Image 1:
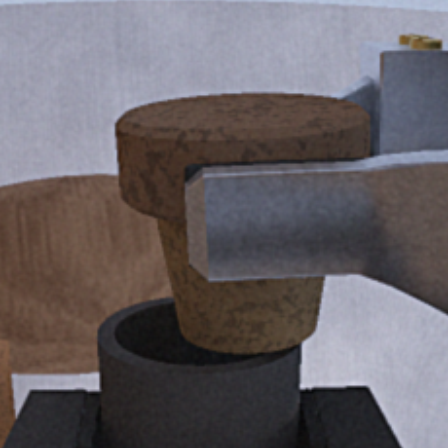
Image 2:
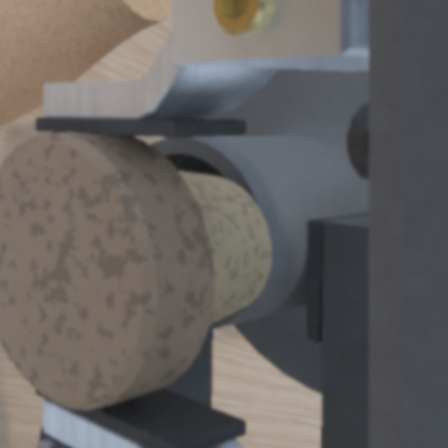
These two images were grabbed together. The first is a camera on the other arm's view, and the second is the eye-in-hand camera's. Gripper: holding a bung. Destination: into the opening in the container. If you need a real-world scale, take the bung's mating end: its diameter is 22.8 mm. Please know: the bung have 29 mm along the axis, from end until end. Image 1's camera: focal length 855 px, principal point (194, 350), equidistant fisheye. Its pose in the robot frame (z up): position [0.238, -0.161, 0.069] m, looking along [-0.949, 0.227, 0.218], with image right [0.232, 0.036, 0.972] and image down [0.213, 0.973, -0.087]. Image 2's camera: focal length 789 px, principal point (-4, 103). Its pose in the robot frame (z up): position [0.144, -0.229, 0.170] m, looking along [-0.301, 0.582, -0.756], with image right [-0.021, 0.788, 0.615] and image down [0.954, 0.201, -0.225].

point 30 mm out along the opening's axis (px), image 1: (198, 109)
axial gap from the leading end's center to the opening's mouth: 0.9 mm
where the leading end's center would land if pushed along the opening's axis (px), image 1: (248, 330)
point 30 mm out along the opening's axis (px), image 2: (22, 253)

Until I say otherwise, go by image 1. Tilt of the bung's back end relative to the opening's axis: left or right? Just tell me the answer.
left

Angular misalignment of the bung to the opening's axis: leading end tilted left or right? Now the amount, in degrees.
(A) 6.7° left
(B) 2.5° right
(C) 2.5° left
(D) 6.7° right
B
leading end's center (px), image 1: (248, 324)
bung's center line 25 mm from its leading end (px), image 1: (242, 142)
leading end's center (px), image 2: (213, 243)
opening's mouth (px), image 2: (179, 233)
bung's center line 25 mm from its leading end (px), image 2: (77, 264)

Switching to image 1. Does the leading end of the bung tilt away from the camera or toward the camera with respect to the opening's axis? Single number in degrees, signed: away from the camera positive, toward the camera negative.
1.2

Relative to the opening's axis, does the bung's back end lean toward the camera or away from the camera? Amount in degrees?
toward, 1.2°
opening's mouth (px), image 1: (199, 330)
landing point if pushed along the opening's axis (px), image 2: (218, 242)

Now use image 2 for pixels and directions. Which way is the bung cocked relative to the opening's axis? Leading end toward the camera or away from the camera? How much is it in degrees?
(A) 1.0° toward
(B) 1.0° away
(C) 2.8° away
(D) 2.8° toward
D

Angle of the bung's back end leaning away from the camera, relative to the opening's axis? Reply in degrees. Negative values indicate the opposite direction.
2.8
